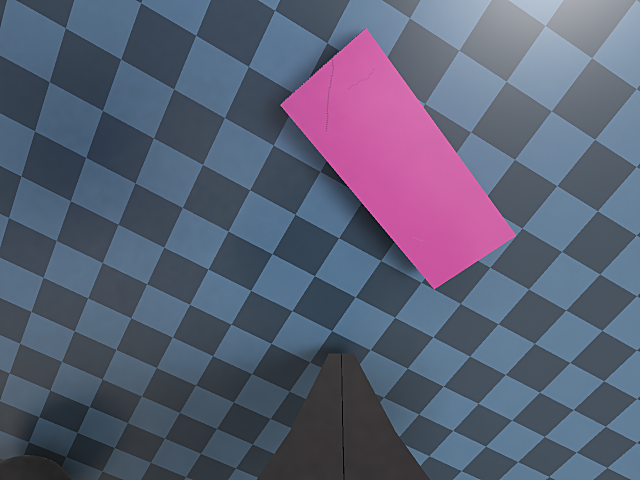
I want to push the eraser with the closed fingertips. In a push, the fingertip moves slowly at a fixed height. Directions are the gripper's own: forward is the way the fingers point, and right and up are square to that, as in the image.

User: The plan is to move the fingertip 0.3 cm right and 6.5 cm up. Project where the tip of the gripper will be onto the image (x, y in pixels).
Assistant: [357, 114]

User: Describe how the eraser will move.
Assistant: It slides, and turns clockwise by about 25° (seen from above).

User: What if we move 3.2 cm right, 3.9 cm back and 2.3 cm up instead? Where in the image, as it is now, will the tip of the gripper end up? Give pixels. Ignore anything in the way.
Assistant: [543, 415]

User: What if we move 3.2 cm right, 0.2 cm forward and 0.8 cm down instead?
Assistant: [457, 390]
